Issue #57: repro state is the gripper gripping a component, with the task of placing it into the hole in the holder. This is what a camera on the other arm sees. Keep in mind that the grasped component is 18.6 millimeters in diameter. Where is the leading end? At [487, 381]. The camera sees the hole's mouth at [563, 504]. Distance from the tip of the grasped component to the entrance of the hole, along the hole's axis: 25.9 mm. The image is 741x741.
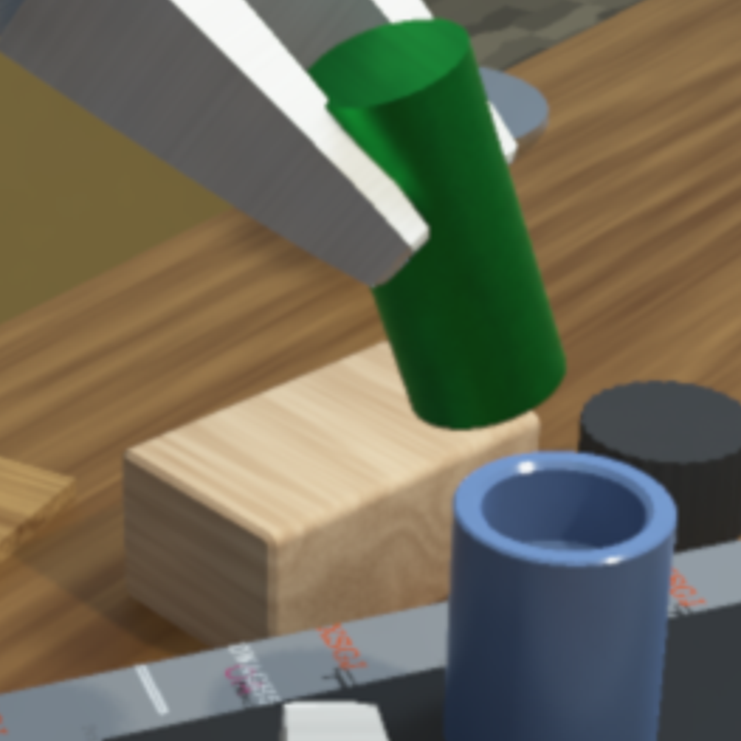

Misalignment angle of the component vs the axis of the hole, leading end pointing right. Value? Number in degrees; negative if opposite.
+17

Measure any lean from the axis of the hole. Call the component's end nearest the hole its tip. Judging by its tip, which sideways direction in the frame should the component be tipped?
Left

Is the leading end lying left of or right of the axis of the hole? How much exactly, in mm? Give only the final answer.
Left, 9.8 mm

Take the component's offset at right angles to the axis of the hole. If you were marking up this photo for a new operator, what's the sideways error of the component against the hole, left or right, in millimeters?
Left, 9.8 mm

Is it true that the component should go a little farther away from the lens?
Yes

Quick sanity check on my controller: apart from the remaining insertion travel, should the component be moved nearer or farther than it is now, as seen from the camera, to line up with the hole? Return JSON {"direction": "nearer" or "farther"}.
{"direction": "farther"}

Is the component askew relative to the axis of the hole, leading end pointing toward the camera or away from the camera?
Away

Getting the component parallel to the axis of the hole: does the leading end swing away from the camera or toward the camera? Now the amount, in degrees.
Toward, 7°
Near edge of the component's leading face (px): [486, 428]
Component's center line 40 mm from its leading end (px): [391, 83]
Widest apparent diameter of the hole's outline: 166 px
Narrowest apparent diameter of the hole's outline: 83 px
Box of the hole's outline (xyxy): [480, 463, 646, 547]
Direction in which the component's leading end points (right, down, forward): [0.34, 0.79, 0.51]
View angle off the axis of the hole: 59°
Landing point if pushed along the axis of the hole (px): [478, 571]
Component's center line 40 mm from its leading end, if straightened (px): [502, 53]
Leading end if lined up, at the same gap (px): [575, 319]
